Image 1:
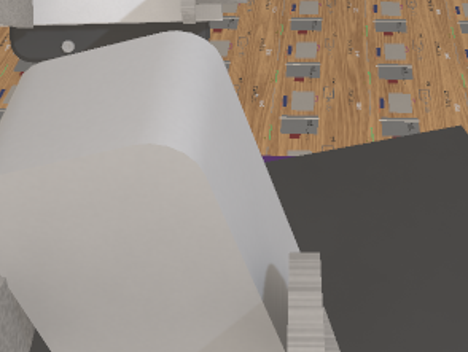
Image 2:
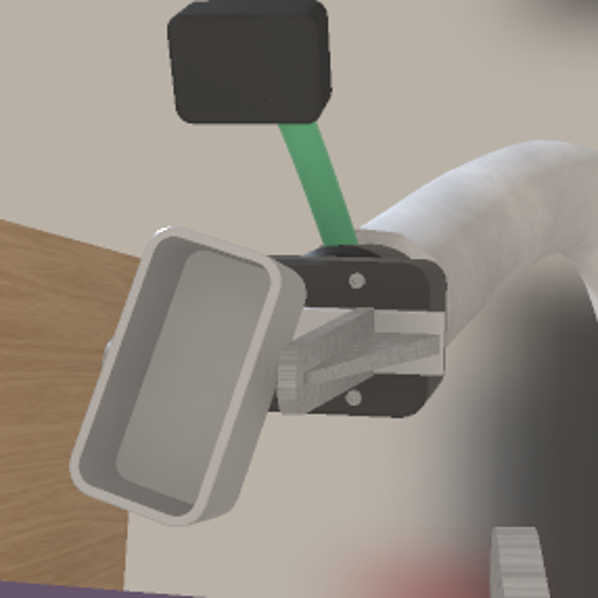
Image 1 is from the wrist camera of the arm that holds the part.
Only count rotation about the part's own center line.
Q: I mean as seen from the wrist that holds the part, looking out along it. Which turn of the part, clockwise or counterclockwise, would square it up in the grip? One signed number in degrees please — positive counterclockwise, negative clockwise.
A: -16

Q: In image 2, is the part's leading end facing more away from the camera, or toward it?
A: toward

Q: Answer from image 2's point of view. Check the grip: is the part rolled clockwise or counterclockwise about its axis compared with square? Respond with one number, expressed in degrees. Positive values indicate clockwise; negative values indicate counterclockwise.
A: 16

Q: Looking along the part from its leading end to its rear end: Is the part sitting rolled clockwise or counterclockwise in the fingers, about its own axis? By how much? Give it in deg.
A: clockwise, 16°
